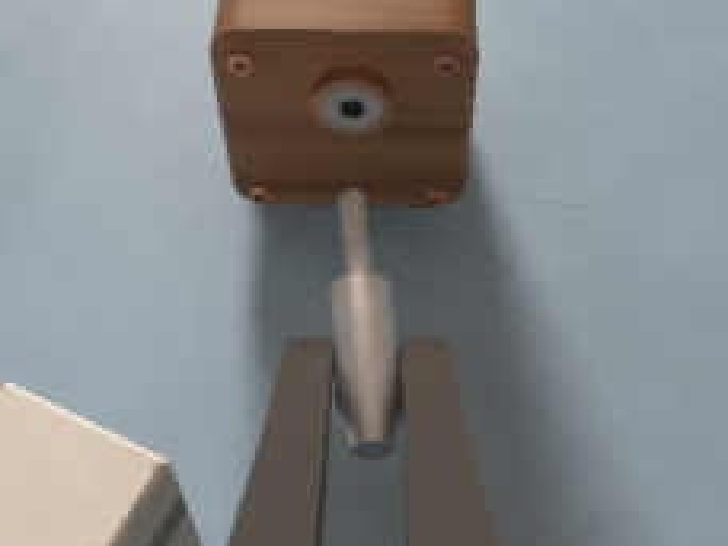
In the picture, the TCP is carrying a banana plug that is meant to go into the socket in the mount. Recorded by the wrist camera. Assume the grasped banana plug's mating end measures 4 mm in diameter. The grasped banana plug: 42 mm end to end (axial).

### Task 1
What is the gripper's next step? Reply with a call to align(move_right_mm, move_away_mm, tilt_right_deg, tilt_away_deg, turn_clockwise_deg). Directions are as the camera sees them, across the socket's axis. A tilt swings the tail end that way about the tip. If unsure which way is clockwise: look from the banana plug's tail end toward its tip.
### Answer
align(-0.7, -6.3, -6, 0, 0)

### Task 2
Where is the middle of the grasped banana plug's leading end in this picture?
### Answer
(352, 194)

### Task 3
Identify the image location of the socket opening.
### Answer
(352, 108)

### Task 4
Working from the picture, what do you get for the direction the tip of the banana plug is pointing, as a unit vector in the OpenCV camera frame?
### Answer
[-0.09, -0.74, 0.67]

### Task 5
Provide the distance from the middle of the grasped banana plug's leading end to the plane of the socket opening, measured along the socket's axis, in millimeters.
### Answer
13

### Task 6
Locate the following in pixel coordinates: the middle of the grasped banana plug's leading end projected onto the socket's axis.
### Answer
(348, 169)

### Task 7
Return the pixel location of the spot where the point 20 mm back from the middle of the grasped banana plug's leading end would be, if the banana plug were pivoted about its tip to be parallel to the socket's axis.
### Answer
(346, 302)

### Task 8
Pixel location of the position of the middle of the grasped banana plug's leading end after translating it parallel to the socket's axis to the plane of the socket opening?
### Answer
(355, 134)
